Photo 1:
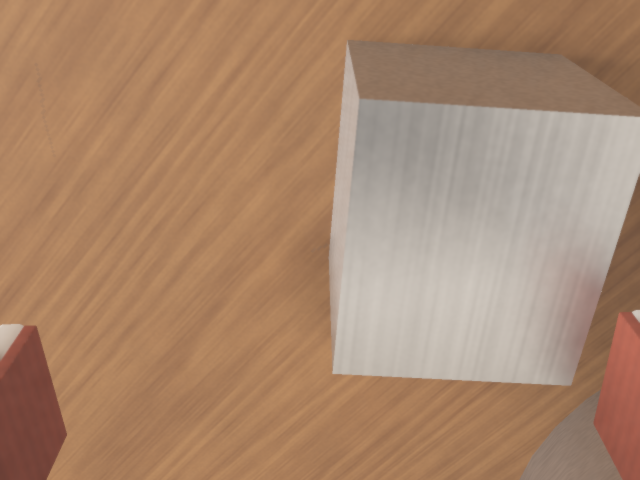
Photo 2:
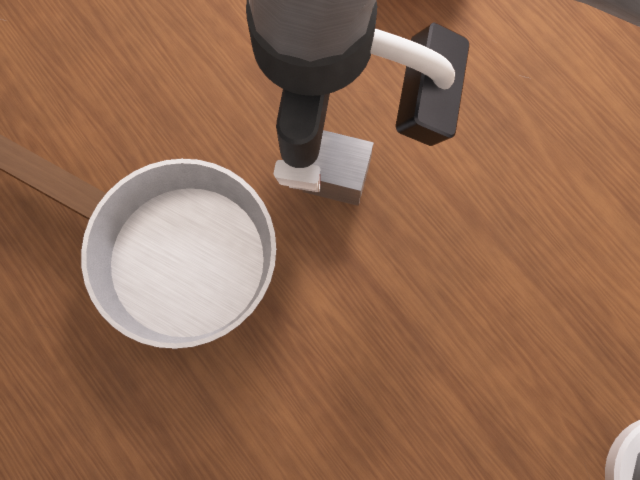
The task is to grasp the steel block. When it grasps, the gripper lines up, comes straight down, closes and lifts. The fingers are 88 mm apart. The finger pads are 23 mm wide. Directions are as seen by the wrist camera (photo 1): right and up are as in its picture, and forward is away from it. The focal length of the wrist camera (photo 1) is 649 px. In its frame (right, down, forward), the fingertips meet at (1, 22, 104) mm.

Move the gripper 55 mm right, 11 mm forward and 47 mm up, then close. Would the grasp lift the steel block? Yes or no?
No

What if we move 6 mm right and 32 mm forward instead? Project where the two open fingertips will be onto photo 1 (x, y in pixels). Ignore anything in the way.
(146, 348) and (568, 339)
